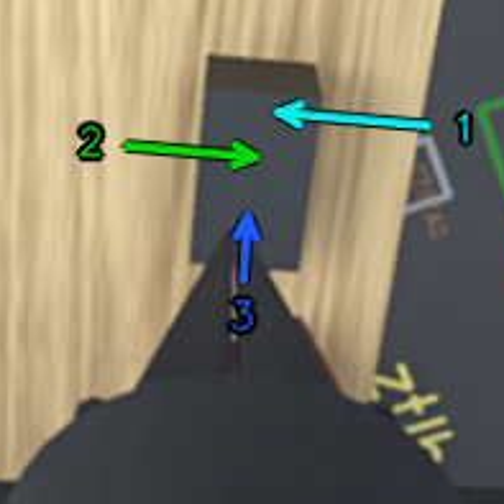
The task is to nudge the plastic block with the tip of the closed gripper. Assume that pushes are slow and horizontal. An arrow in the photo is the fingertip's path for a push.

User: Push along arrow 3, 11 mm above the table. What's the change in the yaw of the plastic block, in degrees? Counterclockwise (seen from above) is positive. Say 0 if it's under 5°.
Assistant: 0
